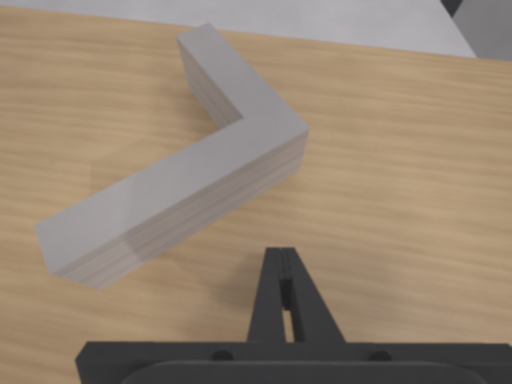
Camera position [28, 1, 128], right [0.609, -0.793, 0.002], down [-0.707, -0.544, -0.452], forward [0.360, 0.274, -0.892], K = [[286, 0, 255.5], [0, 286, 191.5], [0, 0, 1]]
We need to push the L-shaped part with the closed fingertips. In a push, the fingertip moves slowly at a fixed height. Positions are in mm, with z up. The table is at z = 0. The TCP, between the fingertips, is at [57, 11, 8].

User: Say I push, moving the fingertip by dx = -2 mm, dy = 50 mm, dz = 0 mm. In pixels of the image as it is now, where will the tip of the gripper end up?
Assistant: [189, 198]

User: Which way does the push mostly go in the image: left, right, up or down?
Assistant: left

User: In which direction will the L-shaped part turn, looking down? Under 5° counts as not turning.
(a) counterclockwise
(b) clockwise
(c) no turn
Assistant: b

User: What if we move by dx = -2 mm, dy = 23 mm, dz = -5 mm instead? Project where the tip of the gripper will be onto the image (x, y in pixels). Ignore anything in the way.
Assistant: [234, 236]
